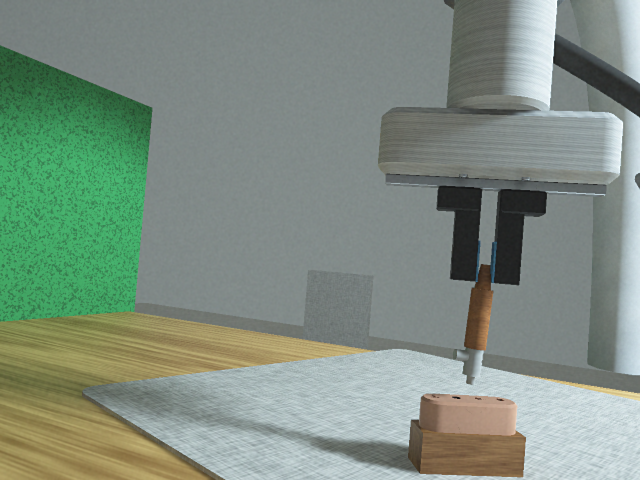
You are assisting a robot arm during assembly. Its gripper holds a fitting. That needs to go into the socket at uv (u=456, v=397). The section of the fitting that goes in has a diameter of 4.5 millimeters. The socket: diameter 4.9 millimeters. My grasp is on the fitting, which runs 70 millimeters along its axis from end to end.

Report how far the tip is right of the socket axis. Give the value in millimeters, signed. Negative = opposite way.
7.0
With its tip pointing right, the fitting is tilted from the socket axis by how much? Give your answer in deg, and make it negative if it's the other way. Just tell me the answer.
-3
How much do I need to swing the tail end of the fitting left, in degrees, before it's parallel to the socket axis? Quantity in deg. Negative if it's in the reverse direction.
3
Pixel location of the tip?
(469, 383)
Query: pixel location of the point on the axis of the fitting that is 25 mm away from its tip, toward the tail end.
(475, 341)
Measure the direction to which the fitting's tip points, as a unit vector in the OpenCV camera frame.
[-0.14, 0.99, -0.01]
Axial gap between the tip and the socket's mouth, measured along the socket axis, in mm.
8.9 mm
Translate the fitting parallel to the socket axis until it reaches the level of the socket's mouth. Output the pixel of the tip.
(468, 399)
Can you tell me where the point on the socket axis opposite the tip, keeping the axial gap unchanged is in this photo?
(457, 382)
